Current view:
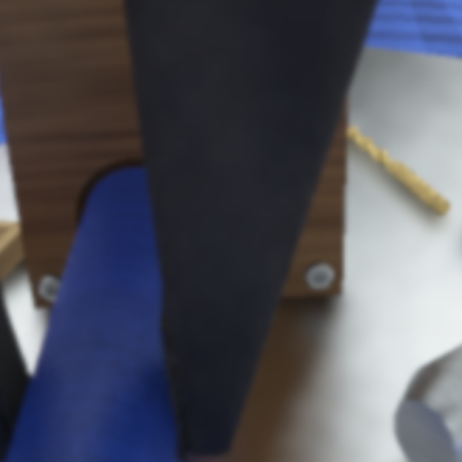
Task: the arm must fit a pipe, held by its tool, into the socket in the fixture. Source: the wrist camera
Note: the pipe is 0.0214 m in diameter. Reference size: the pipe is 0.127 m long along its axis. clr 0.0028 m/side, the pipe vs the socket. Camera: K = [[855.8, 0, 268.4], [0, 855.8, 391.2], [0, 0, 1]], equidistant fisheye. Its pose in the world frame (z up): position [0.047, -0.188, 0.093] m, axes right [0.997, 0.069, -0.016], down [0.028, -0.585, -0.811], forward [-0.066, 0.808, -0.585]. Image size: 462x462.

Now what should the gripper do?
It's lined up and straight, so push it straight in.

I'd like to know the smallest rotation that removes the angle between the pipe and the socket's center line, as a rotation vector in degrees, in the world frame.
[0, 0, 0]

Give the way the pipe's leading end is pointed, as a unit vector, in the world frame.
[-0.12, 0.99, 0.00]

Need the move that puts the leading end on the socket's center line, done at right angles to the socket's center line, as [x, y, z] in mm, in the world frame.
[0.1, 0.0, -1.4]

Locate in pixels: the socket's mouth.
[139, 218]

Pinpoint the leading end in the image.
[137, 216]

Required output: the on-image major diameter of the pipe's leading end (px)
104 px

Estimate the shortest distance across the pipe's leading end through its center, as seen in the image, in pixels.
94 px

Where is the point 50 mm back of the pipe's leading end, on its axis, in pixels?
[111, 349]

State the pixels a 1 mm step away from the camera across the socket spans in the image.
4.4

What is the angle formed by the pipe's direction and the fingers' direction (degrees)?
71.7°

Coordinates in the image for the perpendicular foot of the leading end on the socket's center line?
[138, 222]

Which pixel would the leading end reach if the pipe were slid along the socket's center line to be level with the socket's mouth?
[138, 212]
